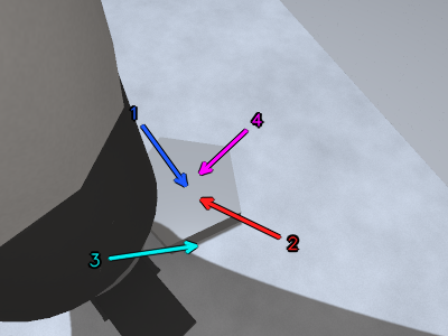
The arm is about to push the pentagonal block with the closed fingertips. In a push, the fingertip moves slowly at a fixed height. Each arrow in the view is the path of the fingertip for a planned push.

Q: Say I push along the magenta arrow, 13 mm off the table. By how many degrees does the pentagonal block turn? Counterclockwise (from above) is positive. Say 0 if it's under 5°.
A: 0
